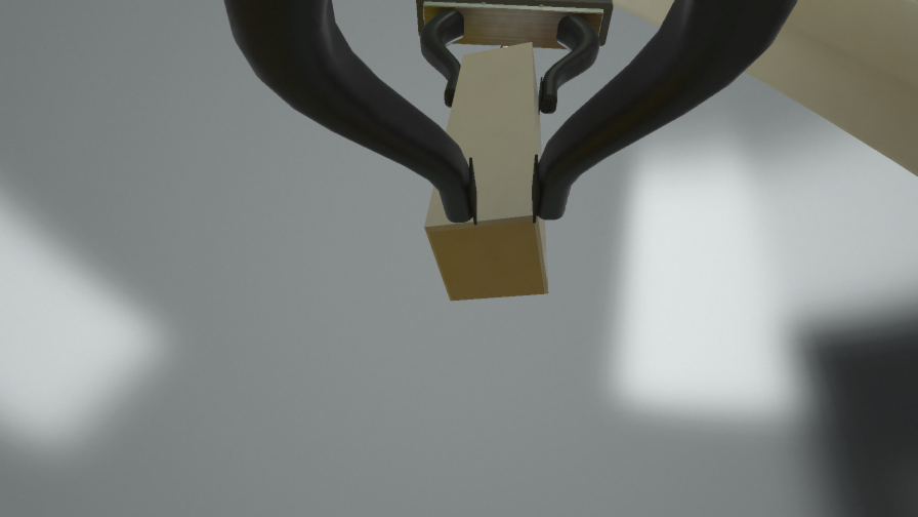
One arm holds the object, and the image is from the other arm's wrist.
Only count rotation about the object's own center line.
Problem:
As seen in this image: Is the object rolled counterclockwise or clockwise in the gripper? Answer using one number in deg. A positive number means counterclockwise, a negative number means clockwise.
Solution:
+12.6
